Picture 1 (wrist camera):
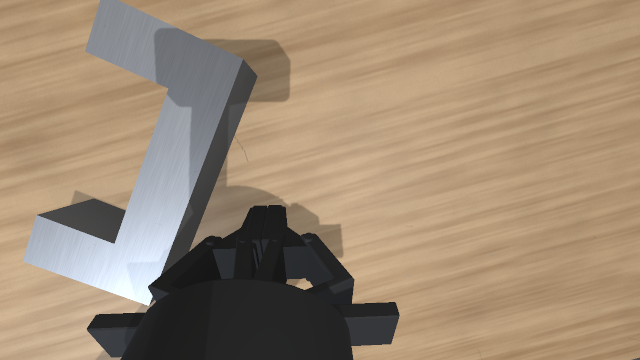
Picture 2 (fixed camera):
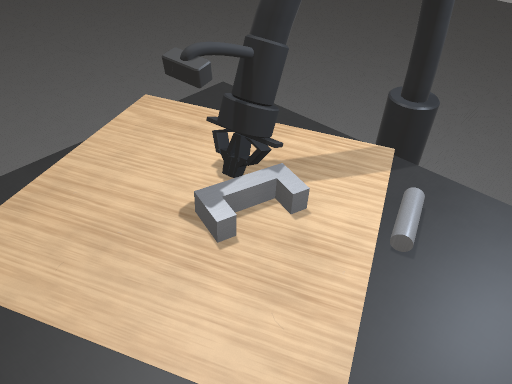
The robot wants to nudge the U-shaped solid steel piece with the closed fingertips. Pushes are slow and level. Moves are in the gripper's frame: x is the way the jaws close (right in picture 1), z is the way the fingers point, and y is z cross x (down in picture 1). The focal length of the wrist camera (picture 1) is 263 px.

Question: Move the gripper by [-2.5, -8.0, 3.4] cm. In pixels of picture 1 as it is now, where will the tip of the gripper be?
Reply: [213, 64]

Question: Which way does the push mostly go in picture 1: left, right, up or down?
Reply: up

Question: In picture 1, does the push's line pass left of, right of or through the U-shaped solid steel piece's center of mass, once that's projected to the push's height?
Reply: Right of it

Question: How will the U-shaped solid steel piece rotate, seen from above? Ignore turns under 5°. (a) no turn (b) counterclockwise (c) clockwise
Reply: b
